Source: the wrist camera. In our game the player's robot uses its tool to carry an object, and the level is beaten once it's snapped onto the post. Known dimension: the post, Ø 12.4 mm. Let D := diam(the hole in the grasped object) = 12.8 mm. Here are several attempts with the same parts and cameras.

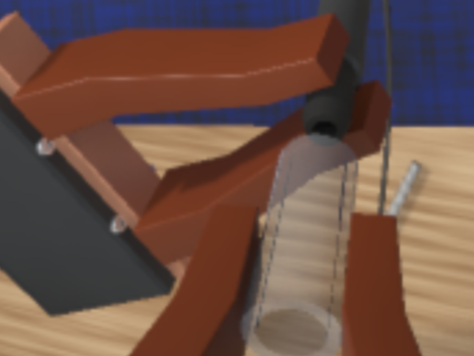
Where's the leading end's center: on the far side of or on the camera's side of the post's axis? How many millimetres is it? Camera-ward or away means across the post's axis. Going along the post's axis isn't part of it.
0.1 mm to the camera's side

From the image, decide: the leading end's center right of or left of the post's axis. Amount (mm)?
0.1 mm left

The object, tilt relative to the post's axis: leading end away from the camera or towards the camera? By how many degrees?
0°

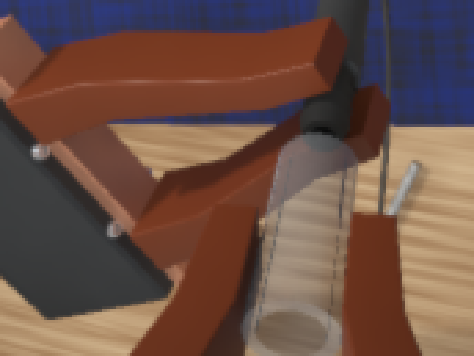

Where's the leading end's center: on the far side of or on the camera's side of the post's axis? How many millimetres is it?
0.0 mm

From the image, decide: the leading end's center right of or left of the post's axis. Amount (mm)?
0.0 mm

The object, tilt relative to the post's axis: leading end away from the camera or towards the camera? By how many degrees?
0°

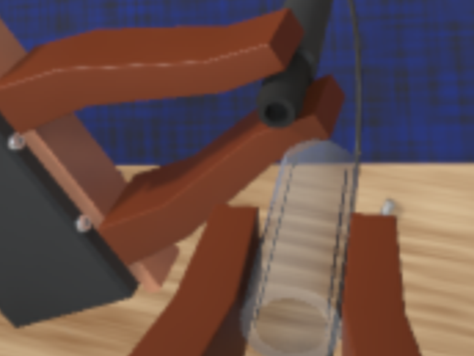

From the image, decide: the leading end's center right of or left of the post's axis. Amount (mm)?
13.3 mm right

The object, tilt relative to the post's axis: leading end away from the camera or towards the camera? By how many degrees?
0°

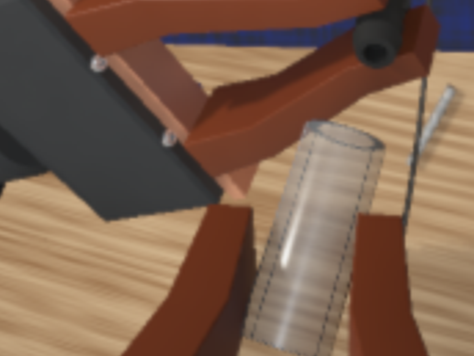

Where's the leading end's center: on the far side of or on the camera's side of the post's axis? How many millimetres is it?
2.4 mm to the far side

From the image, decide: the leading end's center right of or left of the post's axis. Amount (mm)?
3.9 mm left

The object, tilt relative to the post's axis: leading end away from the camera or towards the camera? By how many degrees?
28° towards

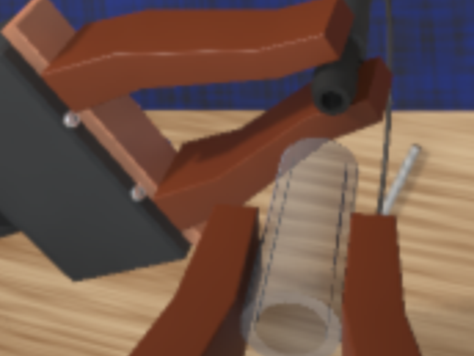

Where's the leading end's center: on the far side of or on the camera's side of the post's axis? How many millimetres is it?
2.7 mm to the camera's side

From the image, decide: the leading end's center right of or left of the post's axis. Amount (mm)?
0.3 mm left

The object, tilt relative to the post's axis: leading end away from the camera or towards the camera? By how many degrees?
4° away

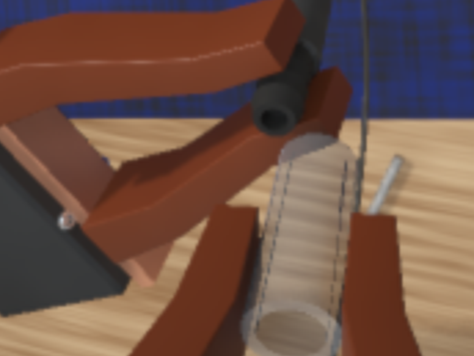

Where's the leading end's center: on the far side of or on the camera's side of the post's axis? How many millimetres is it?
8.4 mm to the far side

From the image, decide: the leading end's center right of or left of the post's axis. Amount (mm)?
11.7 mm right

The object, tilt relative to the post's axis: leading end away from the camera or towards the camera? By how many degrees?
0°
